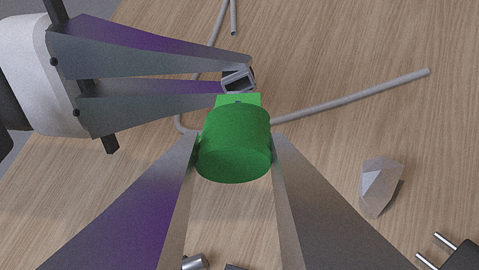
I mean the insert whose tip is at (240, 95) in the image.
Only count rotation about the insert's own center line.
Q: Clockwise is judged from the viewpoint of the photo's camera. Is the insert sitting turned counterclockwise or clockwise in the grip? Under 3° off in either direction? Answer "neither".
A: Counterclockwise
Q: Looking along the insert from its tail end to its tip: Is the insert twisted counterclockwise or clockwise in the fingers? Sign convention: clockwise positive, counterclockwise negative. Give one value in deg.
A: -5.5
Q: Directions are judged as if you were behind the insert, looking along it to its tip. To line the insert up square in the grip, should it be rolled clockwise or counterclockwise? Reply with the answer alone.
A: Clockwise
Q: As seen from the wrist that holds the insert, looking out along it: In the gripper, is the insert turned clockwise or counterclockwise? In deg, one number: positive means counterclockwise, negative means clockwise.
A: 5.5
